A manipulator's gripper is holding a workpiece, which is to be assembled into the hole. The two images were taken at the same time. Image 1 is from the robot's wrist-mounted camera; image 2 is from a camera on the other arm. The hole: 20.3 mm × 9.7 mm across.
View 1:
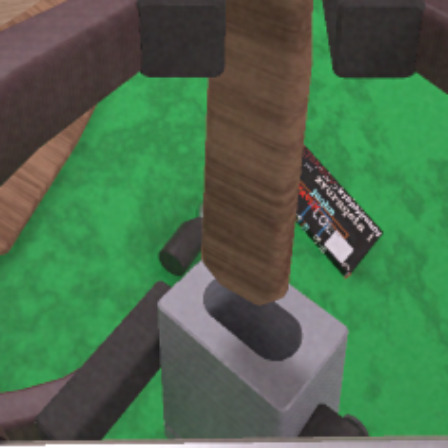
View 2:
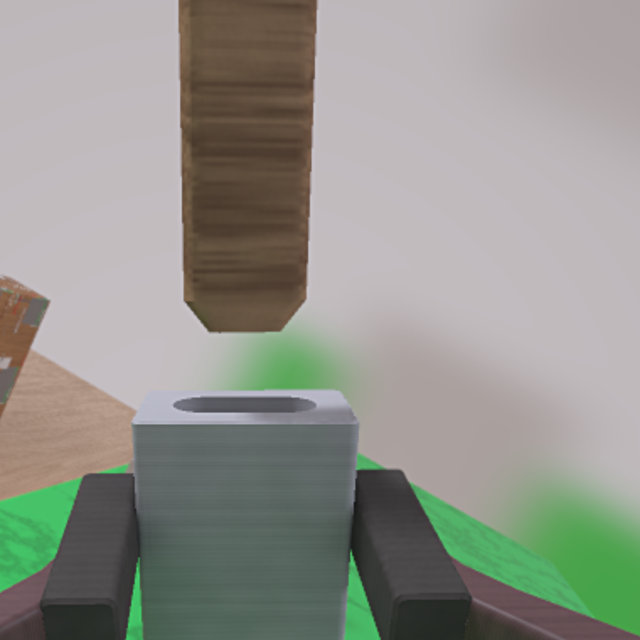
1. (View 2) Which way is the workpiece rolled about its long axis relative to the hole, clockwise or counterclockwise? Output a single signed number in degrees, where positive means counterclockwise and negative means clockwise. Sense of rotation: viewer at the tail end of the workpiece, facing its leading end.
10

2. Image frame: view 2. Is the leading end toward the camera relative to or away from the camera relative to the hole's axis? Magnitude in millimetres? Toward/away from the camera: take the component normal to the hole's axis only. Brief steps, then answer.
View 2: leading end at [245, 331], hole at [244, 404]
View 1: leading end at [243, 287], hole at [251, 315]
Let g be the gap along the axis, d the offset away from view 2's camera, and s the offset to the right in view 2
s ≈ 0.0 mm
In view 2 it looks 9.6 mm out along the axis: 0.97 g + 0.23 d = 9.6
In view 1 it looks -1.7 mm across the axis (right is positive): 0.63 d + 0.78 s = -1.7
Solving: g = 10.5 mm, d = -2.7 mm
=> Toward, 2.7 mm

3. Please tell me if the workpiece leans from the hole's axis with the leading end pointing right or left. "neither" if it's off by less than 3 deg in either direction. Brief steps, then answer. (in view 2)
Leading end at [245, 331]
30 mm back along its center line: [247, 71]
If it were straight, that would be at [247, 69]
The difference has a component of 0.3 px right
At about 8.5 px/mm, that's 0.3 / 8.5 = 0.0 mm
Its tail end leans asin(0.0 / 30) = 0° that way
=> neither
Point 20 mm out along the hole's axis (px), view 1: [254, 239]
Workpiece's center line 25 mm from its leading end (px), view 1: [250, 178]
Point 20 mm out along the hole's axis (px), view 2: [245, 254]
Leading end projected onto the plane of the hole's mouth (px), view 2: [244, 408]
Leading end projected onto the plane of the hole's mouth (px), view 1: [242, 326]

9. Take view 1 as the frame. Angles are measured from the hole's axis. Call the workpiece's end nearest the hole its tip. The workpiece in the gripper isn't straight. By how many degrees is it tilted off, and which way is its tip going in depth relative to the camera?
2°, tip toward the camera

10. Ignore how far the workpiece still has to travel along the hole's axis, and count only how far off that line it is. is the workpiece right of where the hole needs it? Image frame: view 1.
no

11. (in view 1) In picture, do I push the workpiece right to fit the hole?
Yes
